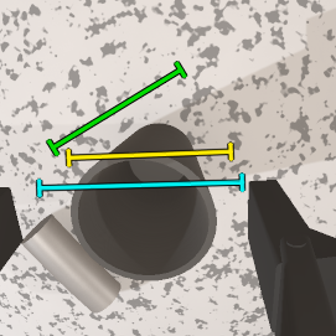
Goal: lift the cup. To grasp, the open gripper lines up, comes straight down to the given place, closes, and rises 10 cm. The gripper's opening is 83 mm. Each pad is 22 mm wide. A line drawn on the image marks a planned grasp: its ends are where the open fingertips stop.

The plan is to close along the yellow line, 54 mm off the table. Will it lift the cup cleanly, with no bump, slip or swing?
Yes
